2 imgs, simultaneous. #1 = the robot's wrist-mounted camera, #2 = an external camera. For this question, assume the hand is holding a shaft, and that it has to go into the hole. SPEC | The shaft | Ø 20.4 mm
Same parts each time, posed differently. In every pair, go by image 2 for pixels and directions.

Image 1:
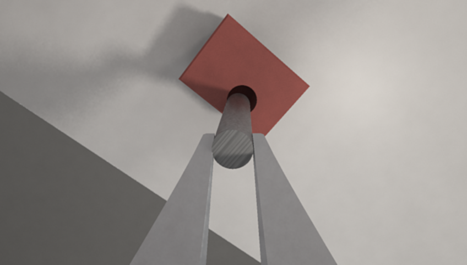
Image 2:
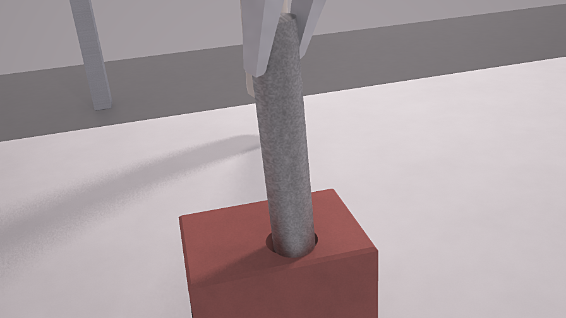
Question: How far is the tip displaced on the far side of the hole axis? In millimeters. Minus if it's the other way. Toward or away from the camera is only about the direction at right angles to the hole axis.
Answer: -5
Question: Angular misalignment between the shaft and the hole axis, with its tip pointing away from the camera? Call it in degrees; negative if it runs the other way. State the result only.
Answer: 2
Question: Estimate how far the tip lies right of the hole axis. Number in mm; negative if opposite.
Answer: 1
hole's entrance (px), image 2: (291,240)

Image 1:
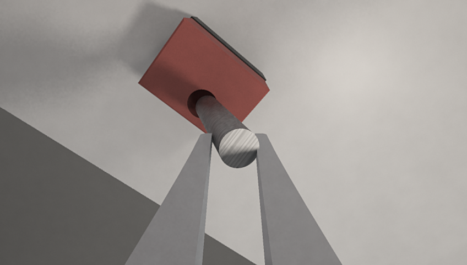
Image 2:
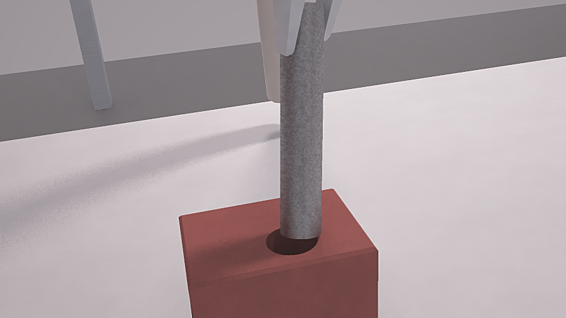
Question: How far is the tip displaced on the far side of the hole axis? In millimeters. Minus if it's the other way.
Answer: 2
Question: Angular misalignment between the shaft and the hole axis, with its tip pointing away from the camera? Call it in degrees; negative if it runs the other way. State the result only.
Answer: -14
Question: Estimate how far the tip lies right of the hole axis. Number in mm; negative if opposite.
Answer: 5
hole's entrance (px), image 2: (291,240)
